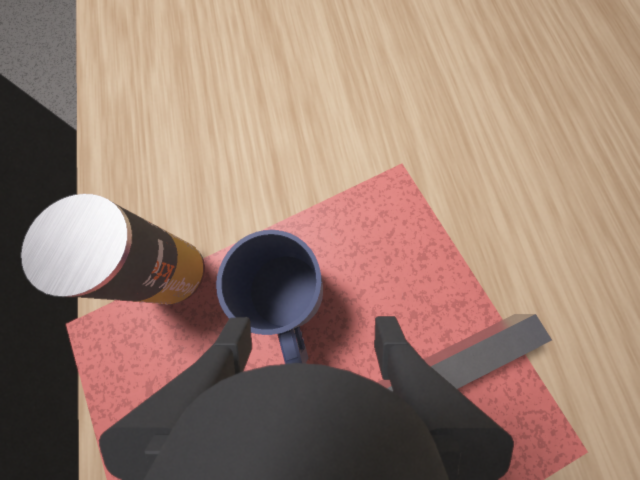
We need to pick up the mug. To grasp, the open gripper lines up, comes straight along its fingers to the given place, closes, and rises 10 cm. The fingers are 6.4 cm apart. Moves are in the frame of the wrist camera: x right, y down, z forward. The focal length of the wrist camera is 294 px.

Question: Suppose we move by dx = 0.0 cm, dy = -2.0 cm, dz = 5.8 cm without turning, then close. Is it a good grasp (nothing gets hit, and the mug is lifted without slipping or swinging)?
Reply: Yes
